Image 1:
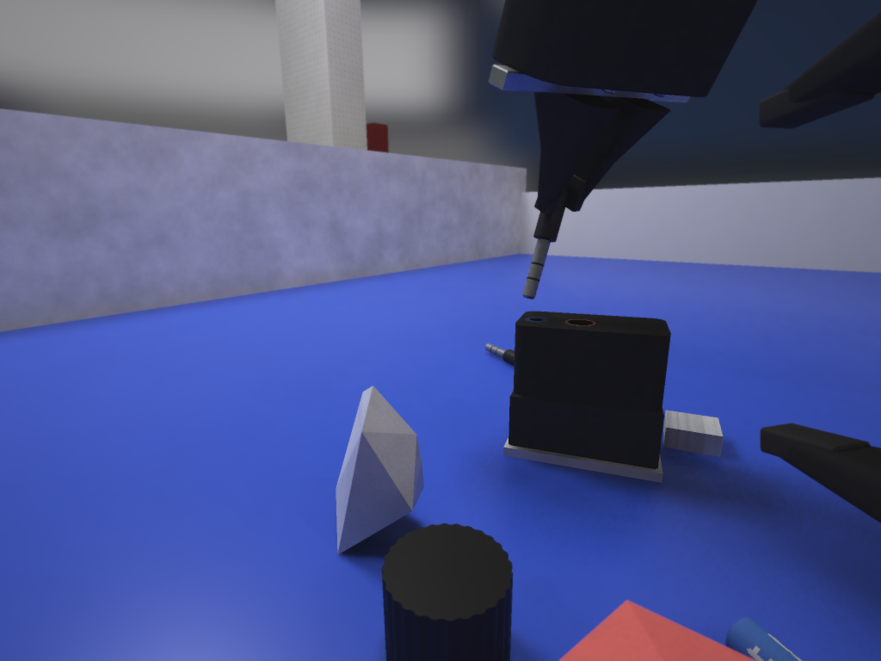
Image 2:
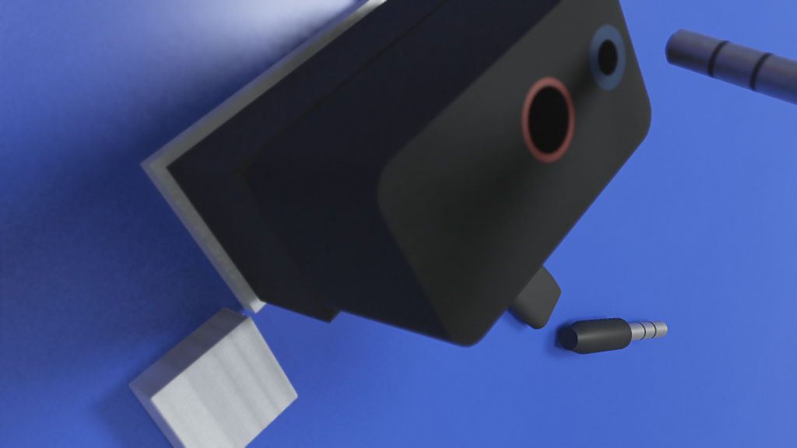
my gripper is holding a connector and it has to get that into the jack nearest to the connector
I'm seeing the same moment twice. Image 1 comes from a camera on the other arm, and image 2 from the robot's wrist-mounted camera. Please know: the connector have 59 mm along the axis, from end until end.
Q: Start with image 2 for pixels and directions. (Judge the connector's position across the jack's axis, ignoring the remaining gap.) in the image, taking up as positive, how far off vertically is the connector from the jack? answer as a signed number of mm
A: +1.2 mm
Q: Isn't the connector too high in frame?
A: Yes
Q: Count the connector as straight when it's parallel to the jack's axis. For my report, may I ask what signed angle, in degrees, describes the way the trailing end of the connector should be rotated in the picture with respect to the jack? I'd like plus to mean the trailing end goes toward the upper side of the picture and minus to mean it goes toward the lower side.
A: +20°
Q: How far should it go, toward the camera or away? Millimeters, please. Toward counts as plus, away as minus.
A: +4.7 mm
